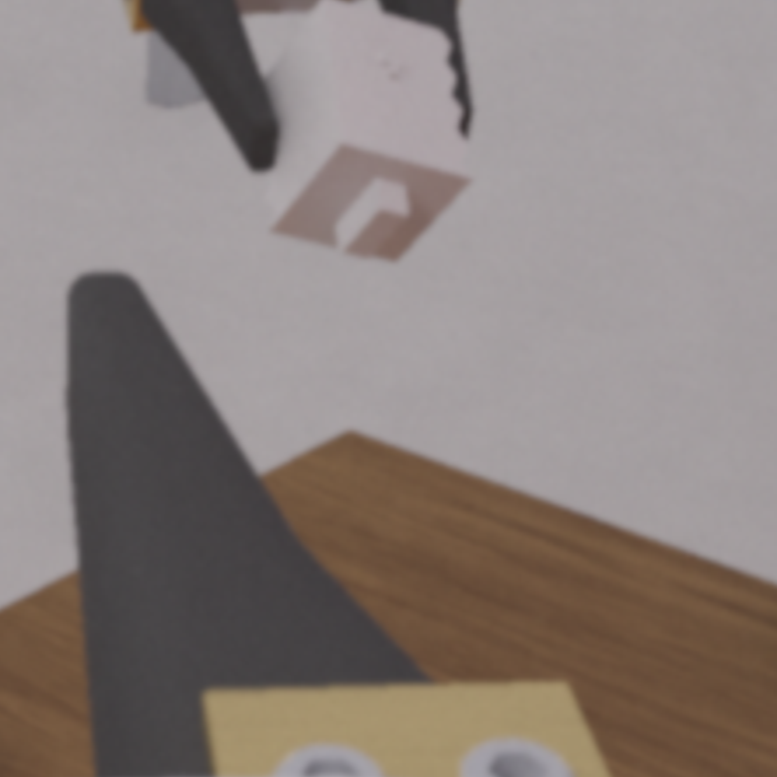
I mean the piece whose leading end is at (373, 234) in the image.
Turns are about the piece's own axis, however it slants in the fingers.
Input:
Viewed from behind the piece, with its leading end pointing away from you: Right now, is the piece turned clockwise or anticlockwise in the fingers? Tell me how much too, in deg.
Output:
20° anticlockwise

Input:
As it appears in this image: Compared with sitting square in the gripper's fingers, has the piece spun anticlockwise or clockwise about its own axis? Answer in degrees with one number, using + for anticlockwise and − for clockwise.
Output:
-20
